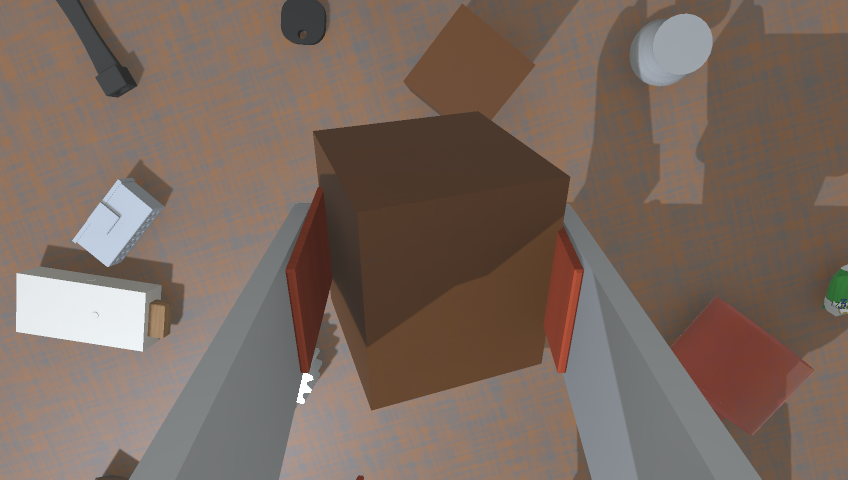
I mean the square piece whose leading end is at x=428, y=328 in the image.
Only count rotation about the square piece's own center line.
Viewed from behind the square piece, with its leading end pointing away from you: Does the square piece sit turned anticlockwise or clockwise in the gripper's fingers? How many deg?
Anticlockwise, 20°

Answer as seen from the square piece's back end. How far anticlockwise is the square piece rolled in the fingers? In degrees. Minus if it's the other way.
+20

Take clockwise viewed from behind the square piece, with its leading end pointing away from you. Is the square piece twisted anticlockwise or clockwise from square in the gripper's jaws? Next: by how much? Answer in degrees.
Anticlockwise, 20°

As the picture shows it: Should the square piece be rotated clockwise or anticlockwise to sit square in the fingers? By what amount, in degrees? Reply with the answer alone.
Clockwise, 20°

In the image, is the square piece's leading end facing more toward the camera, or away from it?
Away
